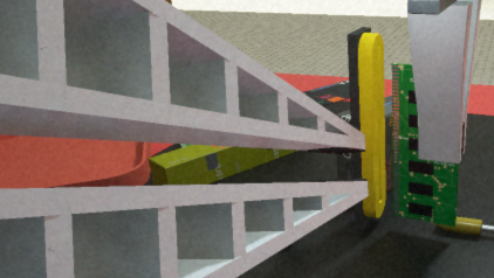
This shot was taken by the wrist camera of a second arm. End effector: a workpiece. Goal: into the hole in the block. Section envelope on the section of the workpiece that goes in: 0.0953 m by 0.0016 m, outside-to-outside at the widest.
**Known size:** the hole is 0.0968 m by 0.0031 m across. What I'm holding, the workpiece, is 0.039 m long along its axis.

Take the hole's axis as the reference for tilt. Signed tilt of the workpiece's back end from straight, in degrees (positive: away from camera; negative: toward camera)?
-4°
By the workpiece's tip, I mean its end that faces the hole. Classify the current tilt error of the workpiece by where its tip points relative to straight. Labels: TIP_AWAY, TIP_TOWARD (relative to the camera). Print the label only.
TIP_AWAY
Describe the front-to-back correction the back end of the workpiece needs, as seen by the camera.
Leaning away from the camera
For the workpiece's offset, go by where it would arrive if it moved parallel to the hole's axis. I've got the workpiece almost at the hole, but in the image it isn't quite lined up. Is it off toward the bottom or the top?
bottom
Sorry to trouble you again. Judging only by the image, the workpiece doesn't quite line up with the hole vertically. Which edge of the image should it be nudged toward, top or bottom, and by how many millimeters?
Top, 8.2 mm
